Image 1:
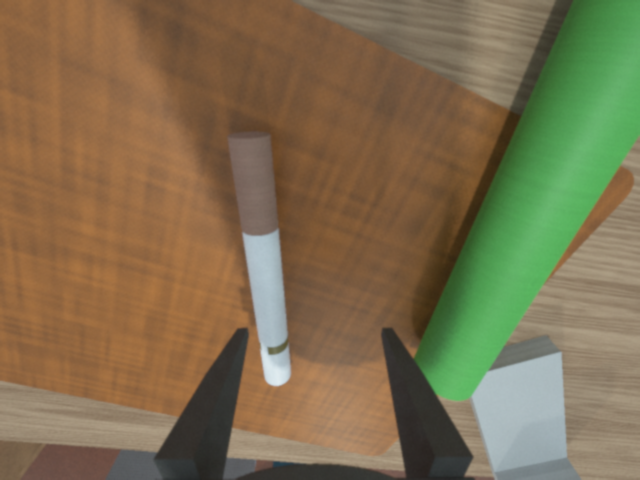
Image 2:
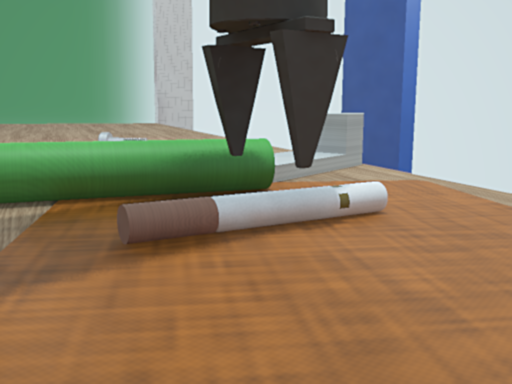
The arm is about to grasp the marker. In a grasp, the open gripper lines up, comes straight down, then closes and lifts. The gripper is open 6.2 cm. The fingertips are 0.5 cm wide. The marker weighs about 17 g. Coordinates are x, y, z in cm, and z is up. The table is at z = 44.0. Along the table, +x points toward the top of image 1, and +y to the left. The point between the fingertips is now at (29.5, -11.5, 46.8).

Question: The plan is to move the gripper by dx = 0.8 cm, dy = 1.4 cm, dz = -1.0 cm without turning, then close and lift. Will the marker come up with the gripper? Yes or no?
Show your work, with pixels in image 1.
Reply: Open fingertips: (221, 304) and (350, 304)
Their height above the table: 1.8 cm
Way in: clear.
Between the pads: nothing. They close 0.2 cm short of it.
Answer: No

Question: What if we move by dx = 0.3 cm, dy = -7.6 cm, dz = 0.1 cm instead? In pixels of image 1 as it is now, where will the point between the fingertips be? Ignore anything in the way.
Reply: (480, 326)

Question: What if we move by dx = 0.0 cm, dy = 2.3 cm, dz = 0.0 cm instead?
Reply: (266, 331)

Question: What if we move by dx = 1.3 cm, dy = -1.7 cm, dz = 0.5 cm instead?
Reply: (353, 317)

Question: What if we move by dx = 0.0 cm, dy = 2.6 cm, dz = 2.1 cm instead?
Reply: (251, 370)

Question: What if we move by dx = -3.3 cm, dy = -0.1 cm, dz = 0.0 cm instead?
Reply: (318, 376)

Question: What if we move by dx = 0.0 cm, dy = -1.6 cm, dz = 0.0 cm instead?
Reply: (348, 330)
